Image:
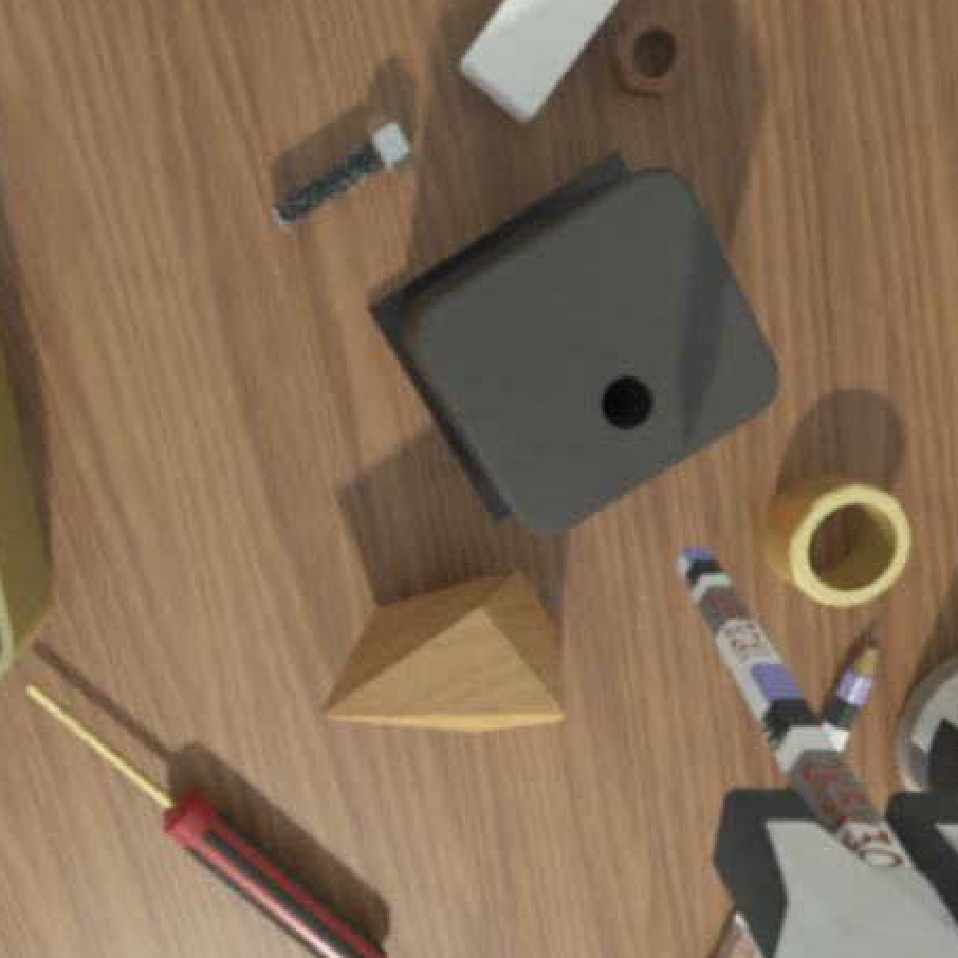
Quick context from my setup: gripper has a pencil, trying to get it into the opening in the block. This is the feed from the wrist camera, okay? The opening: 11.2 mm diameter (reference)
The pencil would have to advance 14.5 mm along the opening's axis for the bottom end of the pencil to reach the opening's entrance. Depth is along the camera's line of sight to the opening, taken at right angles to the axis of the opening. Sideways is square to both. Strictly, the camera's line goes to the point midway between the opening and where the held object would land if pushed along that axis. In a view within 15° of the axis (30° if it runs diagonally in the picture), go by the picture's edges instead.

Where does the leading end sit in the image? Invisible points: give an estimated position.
(686, 548)
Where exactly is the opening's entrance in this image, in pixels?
(627, 402)
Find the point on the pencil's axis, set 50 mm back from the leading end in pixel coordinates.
(741, 641)
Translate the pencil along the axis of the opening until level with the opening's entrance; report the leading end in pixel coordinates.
(665, 531)
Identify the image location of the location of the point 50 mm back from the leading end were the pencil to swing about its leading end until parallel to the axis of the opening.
(789, 624)
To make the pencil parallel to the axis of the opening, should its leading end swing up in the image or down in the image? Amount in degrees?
down, 7 deg
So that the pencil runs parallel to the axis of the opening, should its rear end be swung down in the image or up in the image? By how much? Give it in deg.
up, 7 deg
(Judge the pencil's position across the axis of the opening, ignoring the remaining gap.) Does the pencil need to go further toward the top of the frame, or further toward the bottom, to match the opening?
Further toward the top
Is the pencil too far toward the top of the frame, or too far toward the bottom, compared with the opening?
Too far toward the bottom
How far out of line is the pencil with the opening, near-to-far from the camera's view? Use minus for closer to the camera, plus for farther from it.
+22.6 mm
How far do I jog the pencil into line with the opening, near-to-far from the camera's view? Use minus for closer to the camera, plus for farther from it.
-22.6 mm
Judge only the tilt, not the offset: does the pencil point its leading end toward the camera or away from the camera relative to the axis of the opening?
away
